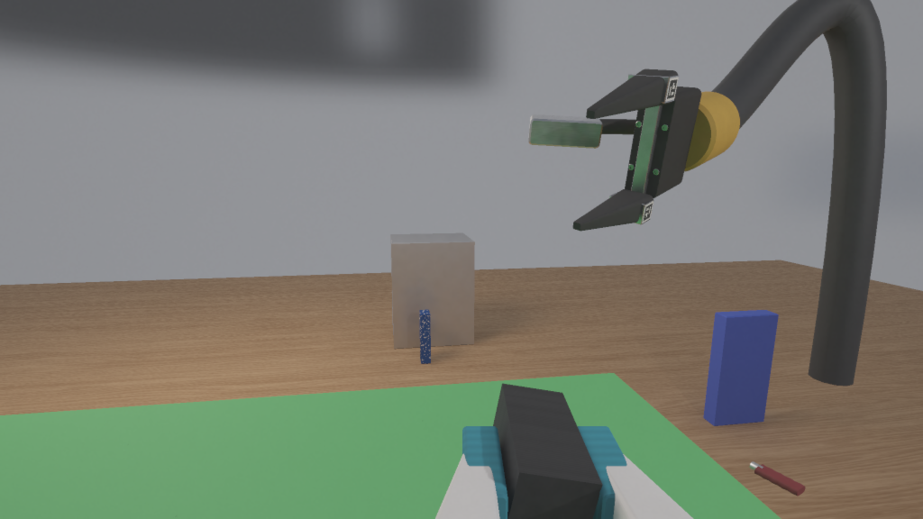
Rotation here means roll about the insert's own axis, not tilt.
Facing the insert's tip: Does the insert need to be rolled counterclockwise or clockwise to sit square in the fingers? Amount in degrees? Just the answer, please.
Clockwise, 10°
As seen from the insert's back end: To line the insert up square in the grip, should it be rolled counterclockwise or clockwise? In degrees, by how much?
Counterclockwise, 10°
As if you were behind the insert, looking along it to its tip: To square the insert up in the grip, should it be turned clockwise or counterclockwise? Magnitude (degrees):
Counterclockwise, 10°
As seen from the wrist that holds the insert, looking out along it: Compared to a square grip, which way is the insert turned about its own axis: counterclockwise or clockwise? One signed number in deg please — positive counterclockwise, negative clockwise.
-10
